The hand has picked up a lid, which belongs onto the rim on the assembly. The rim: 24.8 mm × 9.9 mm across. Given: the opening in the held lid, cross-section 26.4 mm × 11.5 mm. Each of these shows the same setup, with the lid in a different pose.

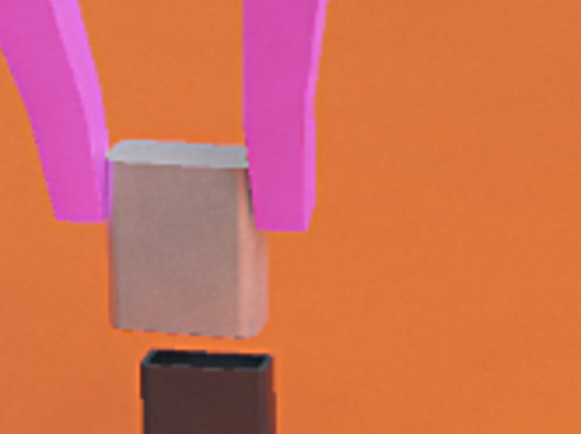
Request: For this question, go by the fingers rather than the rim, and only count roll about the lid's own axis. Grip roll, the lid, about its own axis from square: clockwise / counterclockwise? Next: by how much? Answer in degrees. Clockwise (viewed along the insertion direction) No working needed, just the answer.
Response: 0°
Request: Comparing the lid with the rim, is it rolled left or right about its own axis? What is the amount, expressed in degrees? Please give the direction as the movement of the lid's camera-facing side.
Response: 0°
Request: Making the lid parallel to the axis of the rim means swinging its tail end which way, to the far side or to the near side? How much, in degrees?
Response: far side, 2°
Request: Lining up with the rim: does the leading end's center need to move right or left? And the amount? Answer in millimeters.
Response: right, 3.2 mm

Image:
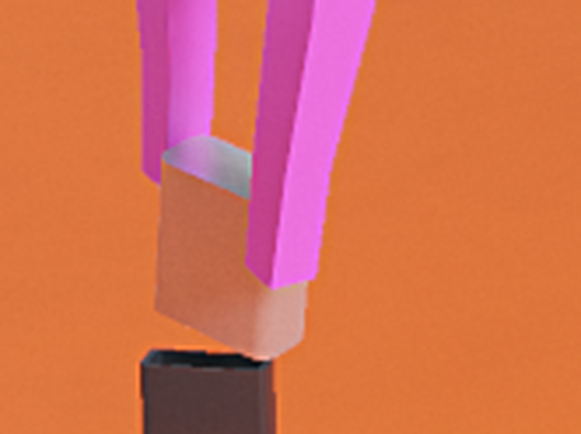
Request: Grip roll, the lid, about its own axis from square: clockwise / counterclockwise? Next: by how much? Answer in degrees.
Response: counterclockwise, 21°
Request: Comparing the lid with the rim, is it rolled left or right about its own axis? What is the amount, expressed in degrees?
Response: left, 25°
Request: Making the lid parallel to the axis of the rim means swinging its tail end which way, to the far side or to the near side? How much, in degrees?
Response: far side, 14°
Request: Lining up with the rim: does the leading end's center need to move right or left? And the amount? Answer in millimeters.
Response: left, 4.2 mm

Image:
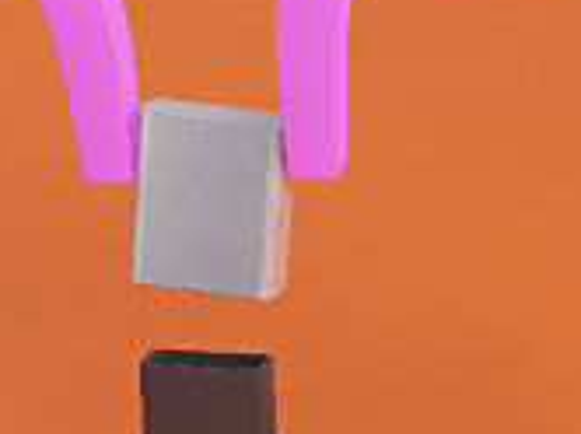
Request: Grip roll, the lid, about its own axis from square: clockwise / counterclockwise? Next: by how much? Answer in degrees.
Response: counterclockwise, 1°
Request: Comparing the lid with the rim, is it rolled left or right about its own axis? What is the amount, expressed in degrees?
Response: 0°
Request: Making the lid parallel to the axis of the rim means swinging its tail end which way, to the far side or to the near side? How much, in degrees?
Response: near side, 4°
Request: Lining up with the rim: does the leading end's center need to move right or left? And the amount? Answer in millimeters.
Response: left, 0.4 mm

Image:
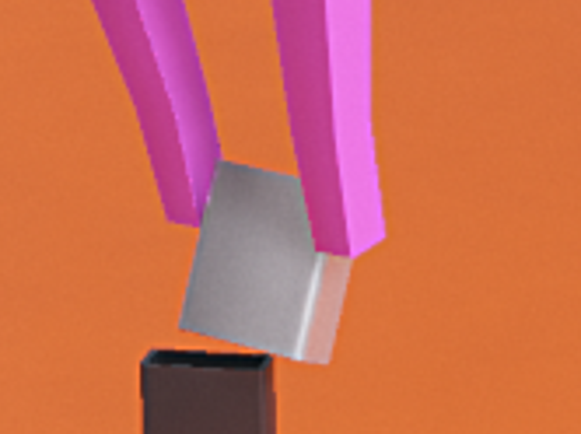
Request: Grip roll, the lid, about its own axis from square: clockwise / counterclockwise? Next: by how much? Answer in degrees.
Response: counterclockwise, 11°
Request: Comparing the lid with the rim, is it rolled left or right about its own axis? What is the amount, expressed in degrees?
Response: left, 20°
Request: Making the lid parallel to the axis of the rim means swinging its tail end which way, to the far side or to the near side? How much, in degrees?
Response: near side, 16°
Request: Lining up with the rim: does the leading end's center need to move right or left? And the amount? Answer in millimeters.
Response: left, 8.6 mm
